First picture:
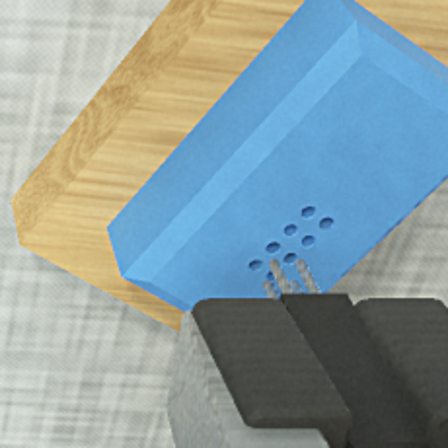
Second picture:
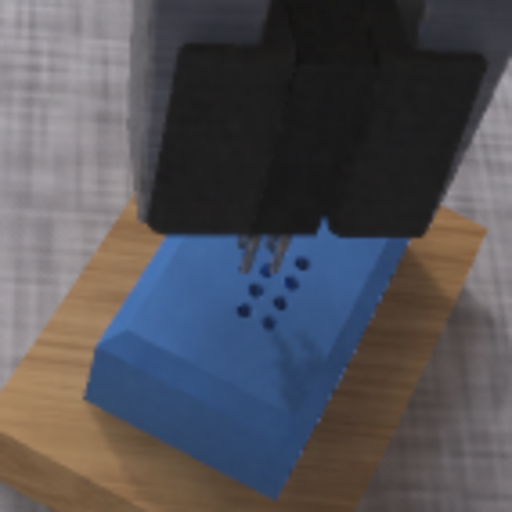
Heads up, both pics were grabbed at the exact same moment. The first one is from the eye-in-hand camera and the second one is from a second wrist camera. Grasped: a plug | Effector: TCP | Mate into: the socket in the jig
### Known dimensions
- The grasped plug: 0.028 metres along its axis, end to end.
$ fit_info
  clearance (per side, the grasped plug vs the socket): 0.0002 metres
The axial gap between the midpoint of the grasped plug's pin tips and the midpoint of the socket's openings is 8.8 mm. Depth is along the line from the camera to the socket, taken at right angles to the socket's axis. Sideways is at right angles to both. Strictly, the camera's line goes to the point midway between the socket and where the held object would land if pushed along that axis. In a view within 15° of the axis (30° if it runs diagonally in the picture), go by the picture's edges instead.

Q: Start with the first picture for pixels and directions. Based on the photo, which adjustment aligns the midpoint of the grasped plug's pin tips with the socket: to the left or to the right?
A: Right
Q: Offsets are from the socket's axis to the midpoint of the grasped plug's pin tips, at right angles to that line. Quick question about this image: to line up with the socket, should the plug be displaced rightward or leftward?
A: It should be displaced rightward.
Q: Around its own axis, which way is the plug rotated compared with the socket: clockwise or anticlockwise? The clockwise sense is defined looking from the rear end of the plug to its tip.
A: Anticlockwise
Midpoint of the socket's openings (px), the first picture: (290,245)
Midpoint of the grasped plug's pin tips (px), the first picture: (277,294)
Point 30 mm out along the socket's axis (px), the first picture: (387,436)
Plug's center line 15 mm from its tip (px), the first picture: (322,391)
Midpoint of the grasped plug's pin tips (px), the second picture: (254,233)
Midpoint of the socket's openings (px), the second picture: (274,286)
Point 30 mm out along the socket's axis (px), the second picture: (352,73)
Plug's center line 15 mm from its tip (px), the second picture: (290,124)
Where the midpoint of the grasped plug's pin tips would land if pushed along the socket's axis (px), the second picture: (235,287)
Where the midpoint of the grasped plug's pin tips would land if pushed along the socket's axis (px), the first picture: (255,246)
